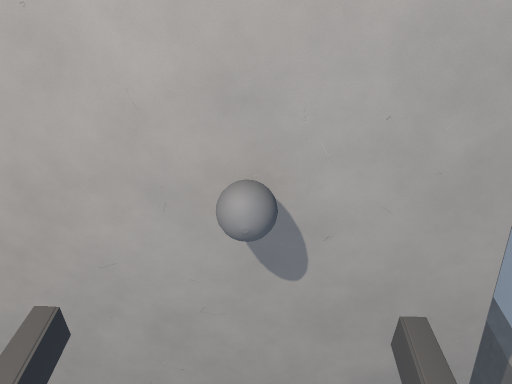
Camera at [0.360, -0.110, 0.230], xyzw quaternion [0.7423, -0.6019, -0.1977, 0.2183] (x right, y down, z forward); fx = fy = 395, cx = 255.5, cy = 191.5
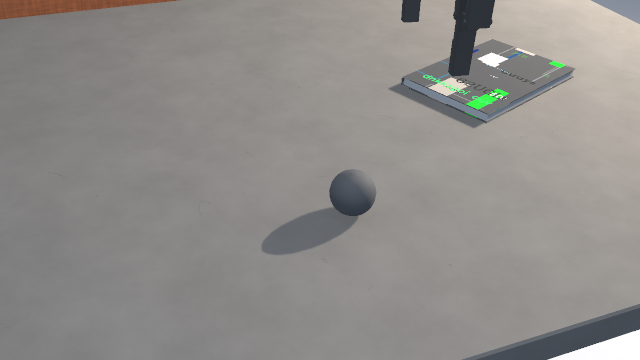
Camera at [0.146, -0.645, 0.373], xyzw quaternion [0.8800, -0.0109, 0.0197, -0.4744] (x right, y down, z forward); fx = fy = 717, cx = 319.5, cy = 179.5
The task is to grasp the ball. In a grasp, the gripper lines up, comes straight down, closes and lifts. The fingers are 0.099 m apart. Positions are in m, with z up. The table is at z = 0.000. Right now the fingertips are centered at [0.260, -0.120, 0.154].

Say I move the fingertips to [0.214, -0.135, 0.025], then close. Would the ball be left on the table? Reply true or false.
false

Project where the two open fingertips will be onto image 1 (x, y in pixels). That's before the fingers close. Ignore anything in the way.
[181, 201] and [336, 204]

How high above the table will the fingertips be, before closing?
0.025 m

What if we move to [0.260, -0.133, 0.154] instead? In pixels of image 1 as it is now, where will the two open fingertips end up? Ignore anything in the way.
[110, 327] and [436, 337]

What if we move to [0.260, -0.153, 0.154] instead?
[175, 337] and [498, 346]
